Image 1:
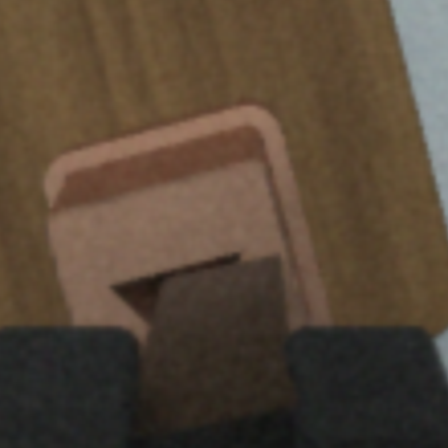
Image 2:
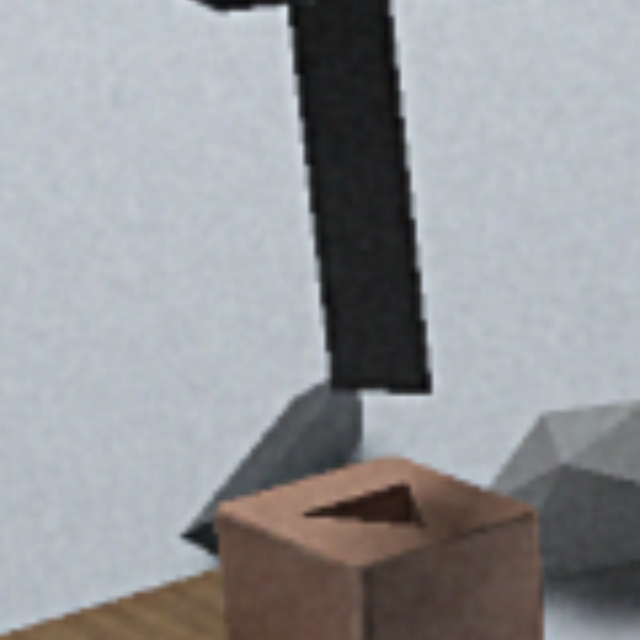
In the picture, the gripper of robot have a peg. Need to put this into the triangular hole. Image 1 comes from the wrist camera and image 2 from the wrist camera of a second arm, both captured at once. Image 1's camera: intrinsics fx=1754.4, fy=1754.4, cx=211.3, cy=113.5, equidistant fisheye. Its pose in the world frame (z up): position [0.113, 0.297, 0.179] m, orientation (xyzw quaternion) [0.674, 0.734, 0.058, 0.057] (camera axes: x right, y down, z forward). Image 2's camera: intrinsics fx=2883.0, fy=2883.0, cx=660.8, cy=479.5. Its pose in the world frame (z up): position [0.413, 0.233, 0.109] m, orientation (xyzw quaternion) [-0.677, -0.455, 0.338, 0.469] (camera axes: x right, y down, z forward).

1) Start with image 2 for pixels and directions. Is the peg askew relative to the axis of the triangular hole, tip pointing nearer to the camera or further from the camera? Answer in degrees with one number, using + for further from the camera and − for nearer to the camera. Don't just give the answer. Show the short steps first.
If it were straight, the peg would be seen about 73° from end-on
It's seen about 76° from end-on
Its tail end leans 76 - 73 = 3° further from the camera, so its tip points nearer to the camera
Answer: -3

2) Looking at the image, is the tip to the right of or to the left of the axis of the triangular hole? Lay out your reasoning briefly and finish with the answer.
Tip at (396, 384), triangular hole at (375, 507)
Gap along the axis ≈ 10.7 mm
Pushed straight in, it lands at (403, 488)
Its miss has a component of 29.1 px to the right
Scale that way ≈ 10.39 px/mm
Offset = 29.1 / 10.39 = 2.8 mm
Answer: right

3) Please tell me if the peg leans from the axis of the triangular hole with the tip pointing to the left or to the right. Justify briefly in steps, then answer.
Tip at (396, 384)
30 mm back along its center line: (363, 74)
If it were straight, that would be at (376, 76)
The difference has a component of 13.5 px to the left
At about 10.78 px/mm, that's 13.5 / 10.78 = 1.3 mm
Its tail end leans asin(1.3 / 30) = 2° that way, so its tip points to the right
Answer: right

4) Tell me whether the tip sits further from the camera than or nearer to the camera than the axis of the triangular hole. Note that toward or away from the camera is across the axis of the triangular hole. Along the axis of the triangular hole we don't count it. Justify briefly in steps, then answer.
Image 2: tip at (396, 384), triangular hole at (375, 507)
Image 1: tip at (229, 299), triangular hole at (185, 306)
Let g be the gap along the axis, d the offset away from image 2's camera, and s the offset to the right in image 2
s ≈ 2.8 mm
In image 2 it looks 11.7 mm out along the axis: 0.94 g + 0.34 d = 11.7
In image 1 it looks -0.9 mm out along the axis: 0.27 g - 0.93 d + 0.25 s = -0.9
Solving: g = 10.7 mm, d = 4.8 mm
Answer: further
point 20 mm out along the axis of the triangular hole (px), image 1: (180, 368)
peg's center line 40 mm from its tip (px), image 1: (221, 413)
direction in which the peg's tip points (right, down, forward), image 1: [0.02, -0.09, 1.00]
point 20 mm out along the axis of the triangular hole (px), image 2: (361, 306)
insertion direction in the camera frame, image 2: [0.03, 0.94, 0.33]
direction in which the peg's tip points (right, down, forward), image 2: [0.08, 0.96, 0.28]
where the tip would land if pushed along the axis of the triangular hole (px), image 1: (229, 270)
